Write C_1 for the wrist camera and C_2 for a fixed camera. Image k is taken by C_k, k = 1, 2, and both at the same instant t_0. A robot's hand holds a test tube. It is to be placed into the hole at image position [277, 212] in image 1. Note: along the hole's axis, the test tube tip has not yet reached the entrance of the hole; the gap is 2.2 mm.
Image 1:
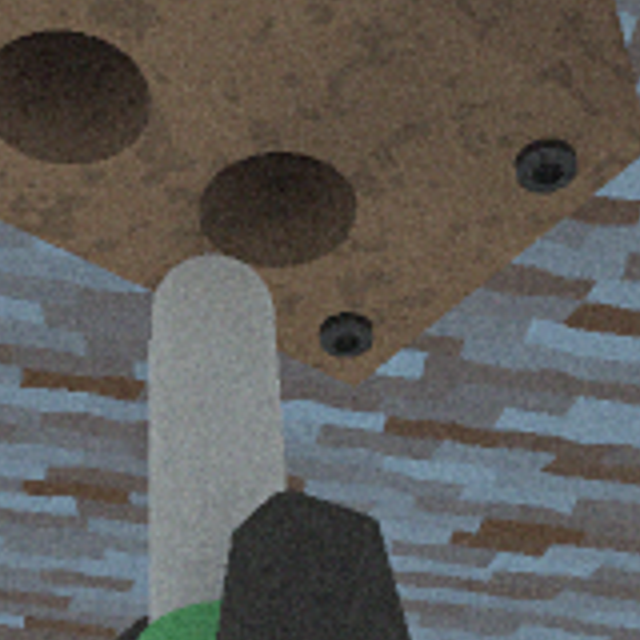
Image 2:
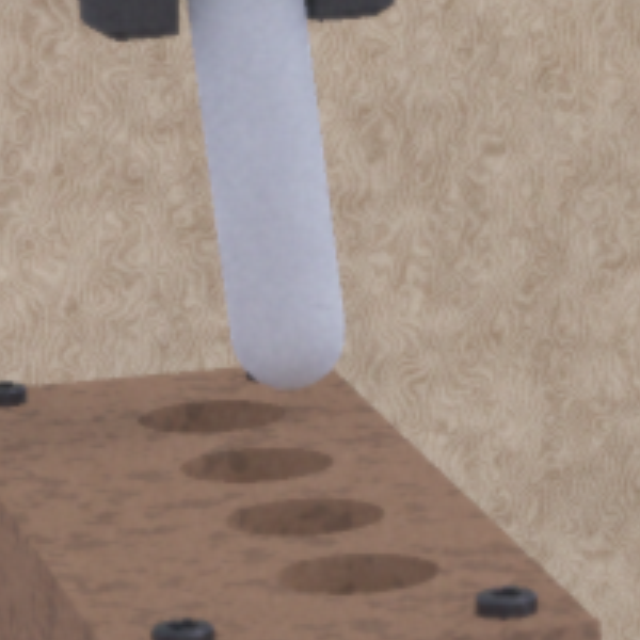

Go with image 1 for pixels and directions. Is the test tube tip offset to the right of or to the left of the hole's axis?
left

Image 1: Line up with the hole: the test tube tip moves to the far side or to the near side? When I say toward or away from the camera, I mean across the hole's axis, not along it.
near side

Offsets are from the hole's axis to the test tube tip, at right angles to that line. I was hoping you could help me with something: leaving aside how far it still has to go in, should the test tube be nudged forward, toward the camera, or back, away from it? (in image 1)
forward

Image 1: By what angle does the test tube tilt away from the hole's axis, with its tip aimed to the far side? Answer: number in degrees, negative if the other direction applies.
5

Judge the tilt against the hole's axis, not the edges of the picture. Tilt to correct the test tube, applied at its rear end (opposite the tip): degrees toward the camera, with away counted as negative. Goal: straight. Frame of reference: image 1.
-5°

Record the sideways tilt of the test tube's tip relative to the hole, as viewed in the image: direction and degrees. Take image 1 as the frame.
Left, 2°

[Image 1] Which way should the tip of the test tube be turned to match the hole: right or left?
Right
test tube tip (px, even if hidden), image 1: (211, 275)
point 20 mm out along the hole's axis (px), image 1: (284, 415)
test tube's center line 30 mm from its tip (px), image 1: (221, 582)
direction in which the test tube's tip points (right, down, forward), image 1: [-0.03, -0.75, 0.66]
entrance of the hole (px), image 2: (212, 416)
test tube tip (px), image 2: (295, 386)
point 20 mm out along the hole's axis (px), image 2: (199, 179)
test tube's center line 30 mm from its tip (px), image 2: (249, 32)
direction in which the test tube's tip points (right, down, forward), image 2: [0.13, 0.95, 0.28]
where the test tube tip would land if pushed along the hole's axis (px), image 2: (296, 412)
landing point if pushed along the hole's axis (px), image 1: (211, 254)

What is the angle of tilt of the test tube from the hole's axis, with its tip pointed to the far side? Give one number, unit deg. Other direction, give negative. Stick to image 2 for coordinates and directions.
2

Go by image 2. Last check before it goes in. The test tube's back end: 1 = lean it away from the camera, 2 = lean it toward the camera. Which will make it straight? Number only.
1
